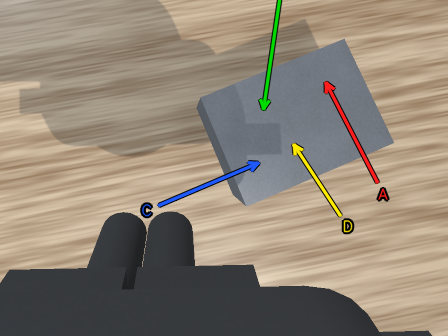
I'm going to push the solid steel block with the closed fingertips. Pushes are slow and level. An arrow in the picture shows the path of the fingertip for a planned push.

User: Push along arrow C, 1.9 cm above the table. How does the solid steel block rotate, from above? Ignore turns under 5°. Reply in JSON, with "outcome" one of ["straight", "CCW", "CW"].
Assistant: {"outcome": "CCW"}
